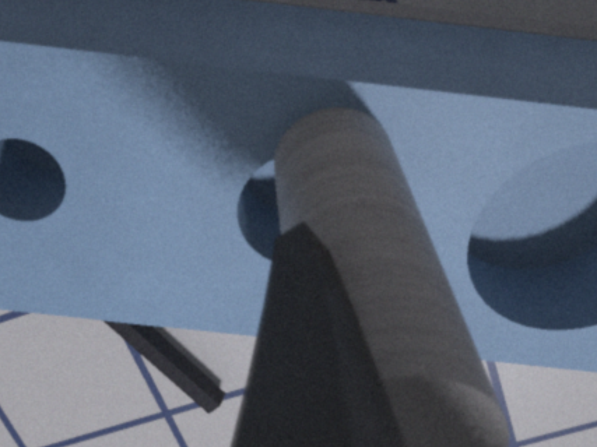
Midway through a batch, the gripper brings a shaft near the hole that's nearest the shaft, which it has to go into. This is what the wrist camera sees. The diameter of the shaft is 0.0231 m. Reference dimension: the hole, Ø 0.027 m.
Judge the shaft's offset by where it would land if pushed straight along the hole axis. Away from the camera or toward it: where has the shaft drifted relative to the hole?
Toward it
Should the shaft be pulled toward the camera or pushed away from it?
pushed
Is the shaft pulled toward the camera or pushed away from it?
pulled
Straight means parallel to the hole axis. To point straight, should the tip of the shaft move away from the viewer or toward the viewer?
away
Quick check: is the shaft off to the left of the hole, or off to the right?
It's off to the right.
